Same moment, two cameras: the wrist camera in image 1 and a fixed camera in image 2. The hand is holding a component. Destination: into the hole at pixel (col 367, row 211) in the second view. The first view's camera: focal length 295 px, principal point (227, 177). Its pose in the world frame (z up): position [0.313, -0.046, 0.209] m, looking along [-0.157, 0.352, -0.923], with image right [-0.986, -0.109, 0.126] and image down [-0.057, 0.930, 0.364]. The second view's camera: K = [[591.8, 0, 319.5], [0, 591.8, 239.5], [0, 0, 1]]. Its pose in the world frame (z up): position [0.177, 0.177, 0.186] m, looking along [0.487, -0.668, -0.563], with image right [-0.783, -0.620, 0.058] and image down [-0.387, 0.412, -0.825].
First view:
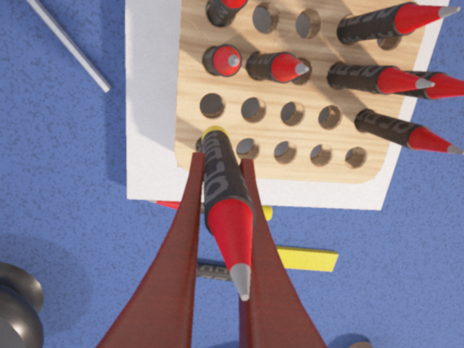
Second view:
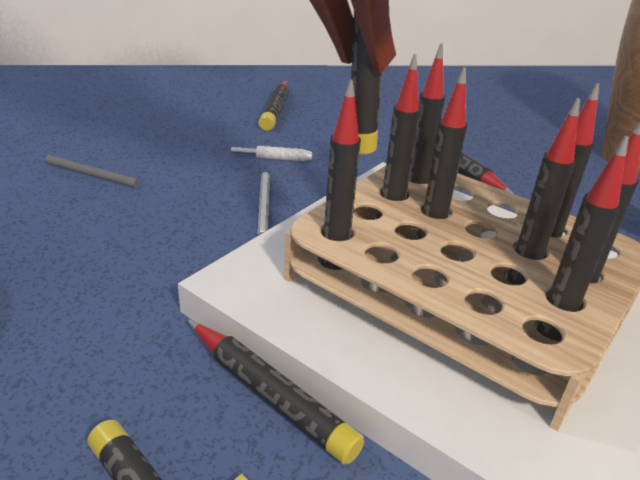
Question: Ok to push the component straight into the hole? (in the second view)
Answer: Not yet. Tilt the component's back end 3° right, pivoting on its leading end. Move the component 0.55 cm right and 0.78 cm farther from the camera. Then guide it straight in.
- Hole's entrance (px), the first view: (212, 106)
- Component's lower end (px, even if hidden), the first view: (215, 138)
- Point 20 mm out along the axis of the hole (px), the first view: (215, 111)
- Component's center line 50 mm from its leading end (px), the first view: (223, 182)
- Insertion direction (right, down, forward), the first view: [-0.13, -0.36, 0.92]
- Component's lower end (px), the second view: (362, 149)
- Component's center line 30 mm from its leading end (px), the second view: (366, 79)
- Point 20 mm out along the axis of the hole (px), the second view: (372, 172)
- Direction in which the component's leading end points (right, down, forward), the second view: [-0.01, 0.83, 0.56]
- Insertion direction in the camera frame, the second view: [-0.06, 0.82, 0.56]
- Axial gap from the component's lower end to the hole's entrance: 3.44 cm
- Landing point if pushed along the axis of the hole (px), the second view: (354, 218)
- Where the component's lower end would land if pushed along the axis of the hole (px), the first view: (209, 123)
